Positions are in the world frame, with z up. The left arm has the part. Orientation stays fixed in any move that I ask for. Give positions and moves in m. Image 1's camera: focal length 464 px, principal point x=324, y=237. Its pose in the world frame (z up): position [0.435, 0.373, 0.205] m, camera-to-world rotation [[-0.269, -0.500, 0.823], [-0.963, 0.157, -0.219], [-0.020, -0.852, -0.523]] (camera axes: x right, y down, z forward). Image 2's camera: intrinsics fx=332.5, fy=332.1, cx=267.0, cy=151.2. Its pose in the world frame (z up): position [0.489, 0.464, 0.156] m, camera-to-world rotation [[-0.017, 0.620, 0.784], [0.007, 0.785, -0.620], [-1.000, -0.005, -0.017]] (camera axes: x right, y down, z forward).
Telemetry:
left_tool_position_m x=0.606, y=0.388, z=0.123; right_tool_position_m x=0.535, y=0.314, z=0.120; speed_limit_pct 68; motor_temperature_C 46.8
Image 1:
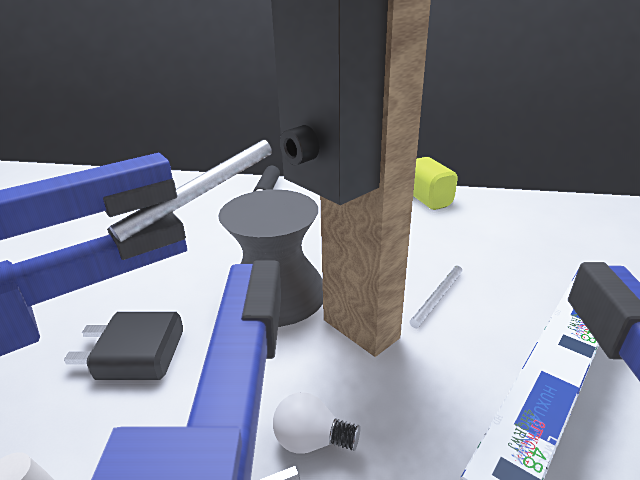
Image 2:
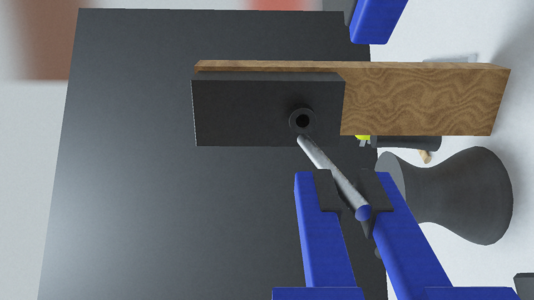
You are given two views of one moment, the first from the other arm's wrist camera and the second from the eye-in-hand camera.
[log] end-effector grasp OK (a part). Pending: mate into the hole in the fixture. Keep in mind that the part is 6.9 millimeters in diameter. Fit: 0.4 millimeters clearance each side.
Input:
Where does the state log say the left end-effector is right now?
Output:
x=0.606, y=0.388, z=0.123

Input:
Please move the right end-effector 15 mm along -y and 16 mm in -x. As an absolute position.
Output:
x=0.519, y=0.299, z=0.120

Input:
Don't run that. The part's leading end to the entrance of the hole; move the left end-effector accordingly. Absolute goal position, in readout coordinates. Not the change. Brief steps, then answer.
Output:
Now at x=0.606, y=0.388, z=0.123
Move by x=-0.004, y=-0.010, z=0.000
x: 0.606 - 0.004 = 0.602
y: 0.388 - 0.010 = 0.378
z: 0.123 + 0.000 = 0.123
Final answer: x=0.602, y=0.378, z=0.123
